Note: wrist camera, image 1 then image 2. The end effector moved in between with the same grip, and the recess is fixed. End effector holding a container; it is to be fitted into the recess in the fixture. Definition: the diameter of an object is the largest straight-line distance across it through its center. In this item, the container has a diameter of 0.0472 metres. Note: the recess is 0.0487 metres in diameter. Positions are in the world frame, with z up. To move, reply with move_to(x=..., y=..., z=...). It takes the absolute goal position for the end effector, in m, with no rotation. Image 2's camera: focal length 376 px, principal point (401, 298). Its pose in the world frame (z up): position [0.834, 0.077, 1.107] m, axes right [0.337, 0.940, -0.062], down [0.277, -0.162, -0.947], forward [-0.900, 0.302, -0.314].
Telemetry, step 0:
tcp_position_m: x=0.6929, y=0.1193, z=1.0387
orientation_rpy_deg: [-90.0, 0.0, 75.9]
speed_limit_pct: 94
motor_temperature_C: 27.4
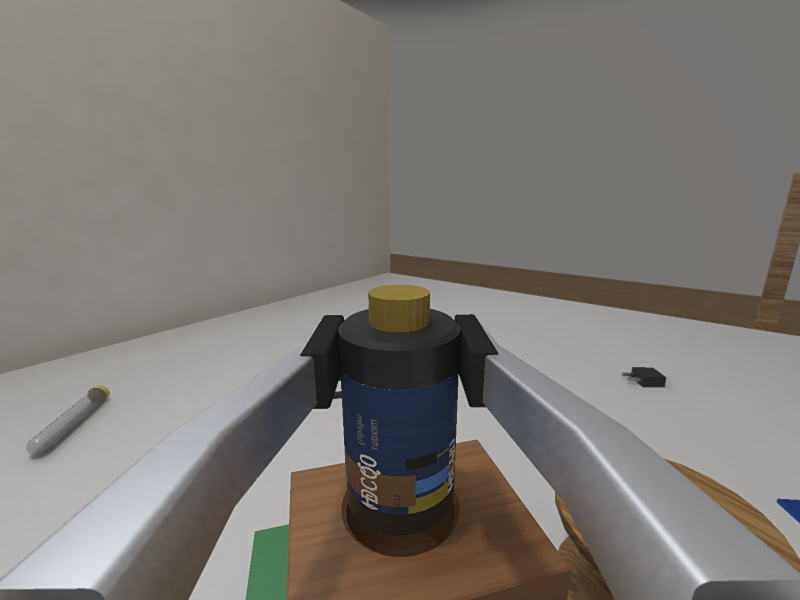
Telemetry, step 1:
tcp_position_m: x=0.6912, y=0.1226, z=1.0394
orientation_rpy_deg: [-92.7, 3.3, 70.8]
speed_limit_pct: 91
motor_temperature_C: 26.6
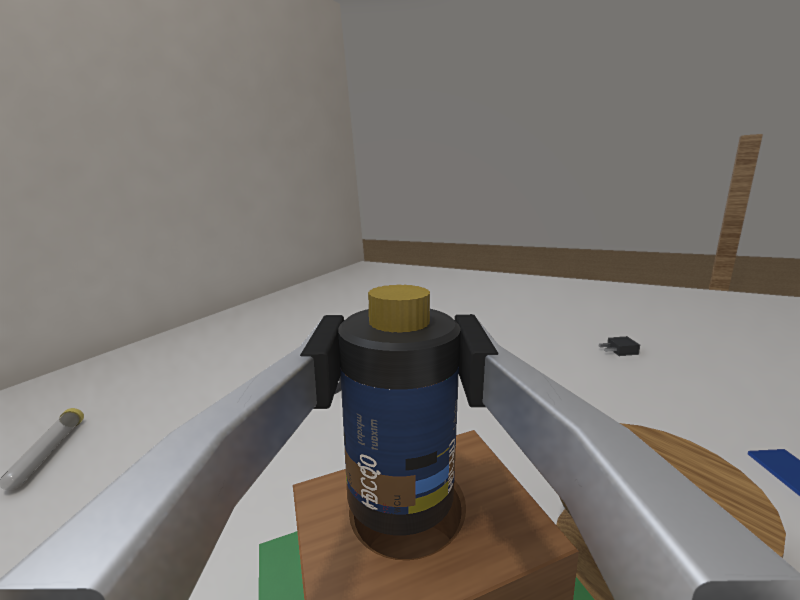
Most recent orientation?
[-92.7, 3.3, 70.8]
